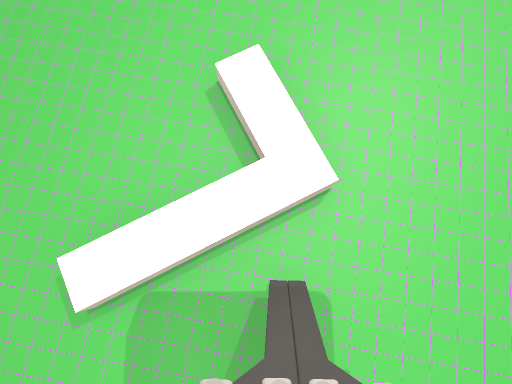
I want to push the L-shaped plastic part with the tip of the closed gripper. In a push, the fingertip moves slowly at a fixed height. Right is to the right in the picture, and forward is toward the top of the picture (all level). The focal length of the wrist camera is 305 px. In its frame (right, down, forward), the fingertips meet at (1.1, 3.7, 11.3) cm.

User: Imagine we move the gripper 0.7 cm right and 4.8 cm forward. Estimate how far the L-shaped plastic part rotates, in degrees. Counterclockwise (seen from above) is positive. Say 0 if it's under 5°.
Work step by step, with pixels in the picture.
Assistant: The push goes from (286, 292) to (302, 169).
In the picture, it goes mostly up.
The center of mass is at (222, 183).
The push's line passes right of the center of mass.
Pushing up, right of the center of mass, turns it counterclockwise.
Answer: 15

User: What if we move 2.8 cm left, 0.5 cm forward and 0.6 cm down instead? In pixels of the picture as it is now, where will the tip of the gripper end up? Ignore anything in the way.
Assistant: (213, 277)
